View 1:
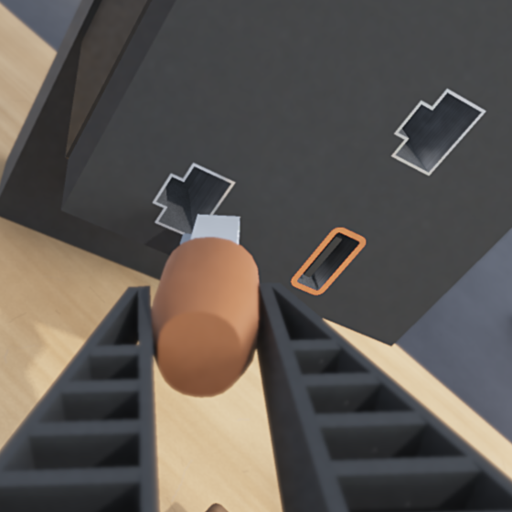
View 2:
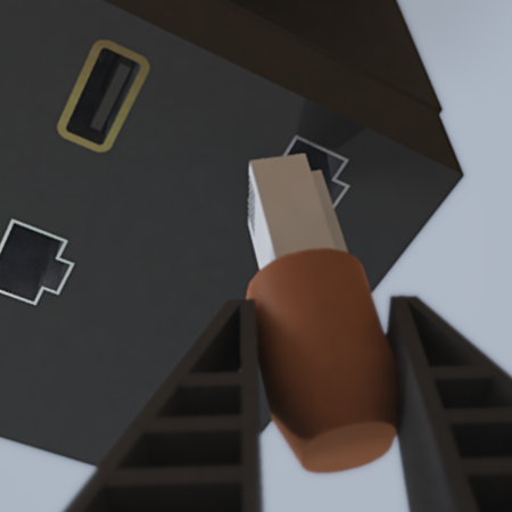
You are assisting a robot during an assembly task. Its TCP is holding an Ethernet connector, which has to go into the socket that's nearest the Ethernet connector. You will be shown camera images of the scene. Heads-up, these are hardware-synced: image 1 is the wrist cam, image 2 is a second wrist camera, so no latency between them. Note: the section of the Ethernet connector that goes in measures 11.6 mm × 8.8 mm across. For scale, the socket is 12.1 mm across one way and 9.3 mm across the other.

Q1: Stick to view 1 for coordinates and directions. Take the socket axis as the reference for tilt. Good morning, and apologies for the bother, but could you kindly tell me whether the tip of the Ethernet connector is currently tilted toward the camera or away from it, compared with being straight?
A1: Away

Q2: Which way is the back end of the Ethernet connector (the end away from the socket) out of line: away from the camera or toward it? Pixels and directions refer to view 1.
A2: Toward it

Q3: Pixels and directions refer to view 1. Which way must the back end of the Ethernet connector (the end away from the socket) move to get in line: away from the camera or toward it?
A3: Away from the camera

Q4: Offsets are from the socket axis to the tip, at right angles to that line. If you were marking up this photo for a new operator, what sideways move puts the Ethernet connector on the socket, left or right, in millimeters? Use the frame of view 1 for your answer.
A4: Left, 3 mm

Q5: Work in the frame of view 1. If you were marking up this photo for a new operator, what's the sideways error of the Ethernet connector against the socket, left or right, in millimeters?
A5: Right, 3 mm

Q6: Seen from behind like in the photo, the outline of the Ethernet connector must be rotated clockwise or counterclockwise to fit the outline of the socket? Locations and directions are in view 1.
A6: clockwise

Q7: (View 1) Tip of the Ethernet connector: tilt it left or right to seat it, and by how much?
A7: Left by 7°

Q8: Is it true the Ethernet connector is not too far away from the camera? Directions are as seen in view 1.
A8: No

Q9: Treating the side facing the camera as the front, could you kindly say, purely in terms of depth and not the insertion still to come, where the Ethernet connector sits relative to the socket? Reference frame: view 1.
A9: Behind it
